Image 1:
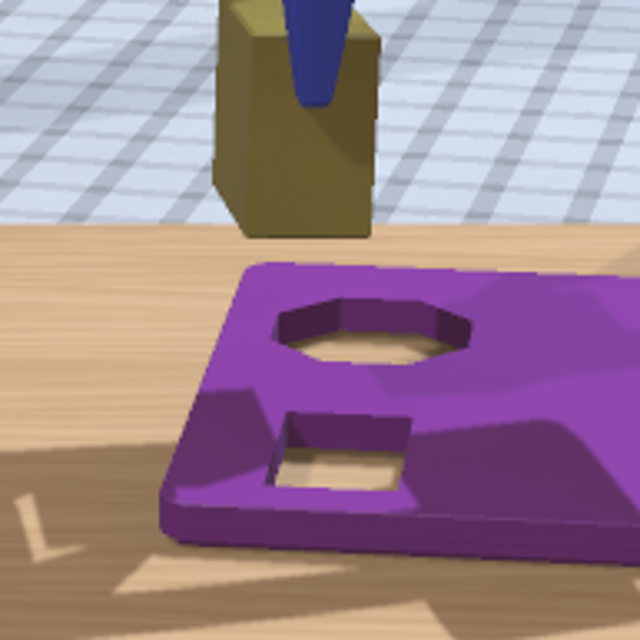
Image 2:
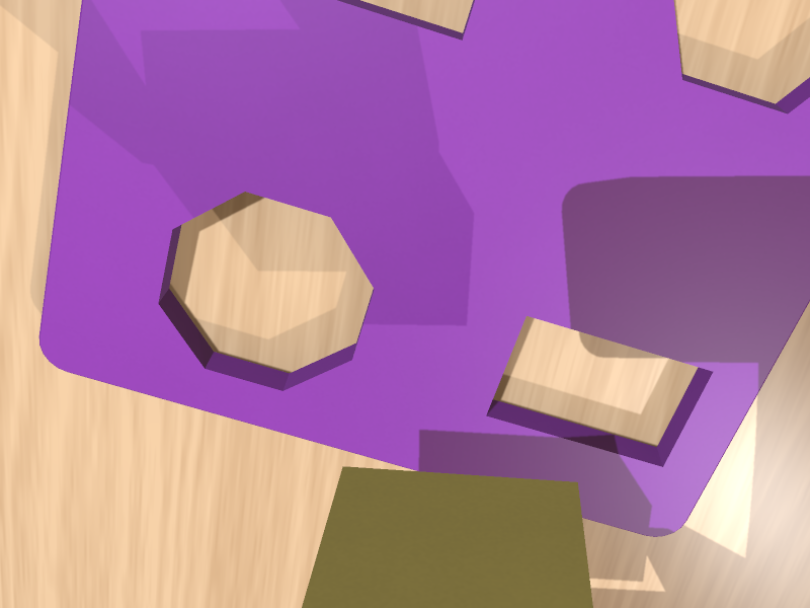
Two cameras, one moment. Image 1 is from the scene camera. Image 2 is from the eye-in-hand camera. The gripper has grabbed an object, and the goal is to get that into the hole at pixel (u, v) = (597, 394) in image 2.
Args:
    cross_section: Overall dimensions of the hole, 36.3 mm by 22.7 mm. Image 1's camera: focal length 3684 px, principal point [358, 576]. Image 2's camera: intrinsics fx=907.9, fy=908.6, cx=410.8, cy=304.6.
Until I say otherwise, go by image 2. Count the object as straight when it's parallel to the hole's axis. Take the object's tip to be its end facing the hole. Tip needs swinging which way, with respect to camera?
Toward the camera.

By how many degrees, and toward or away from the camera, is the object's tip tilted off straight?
3 degrees, away from the camera.

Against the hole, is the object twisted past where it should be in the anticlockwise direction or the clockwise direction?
anticlockwise

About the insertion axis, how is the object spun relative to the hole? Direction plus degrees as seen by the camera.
CCW 16°

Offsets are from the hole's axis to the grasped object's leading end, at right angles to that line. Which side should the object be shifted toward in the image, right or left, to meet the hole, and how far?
Right, 26.0 mm

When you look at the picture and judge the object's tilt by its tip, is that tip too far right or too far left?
The tip is too far right.

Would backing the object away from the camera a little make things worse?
Yes
